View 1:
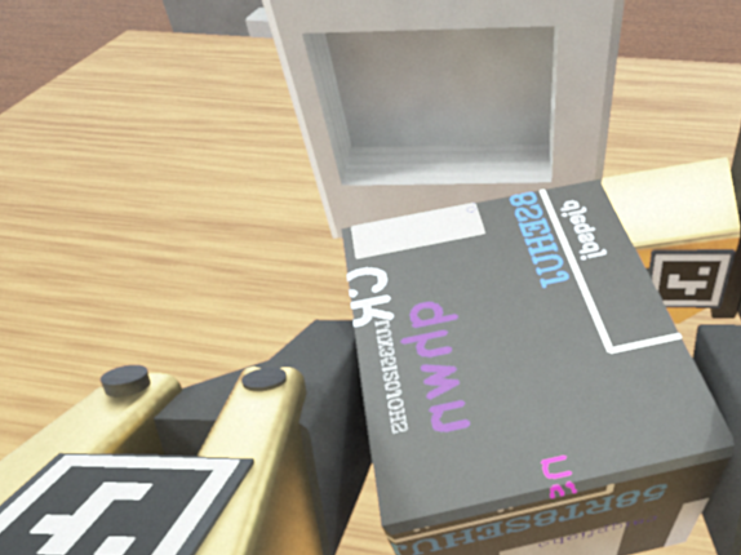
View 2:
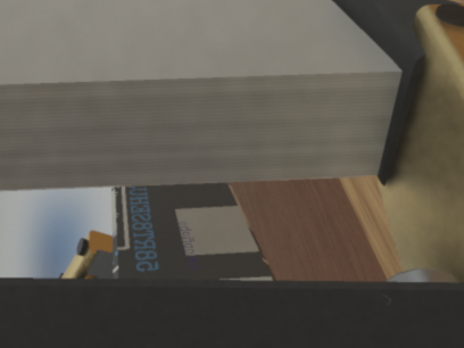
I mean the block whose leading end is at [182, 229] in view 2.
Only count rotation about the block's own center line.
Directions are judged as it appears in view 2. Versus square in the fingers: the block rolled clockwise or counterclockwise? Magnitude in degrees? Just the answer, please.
1 degree clockwise
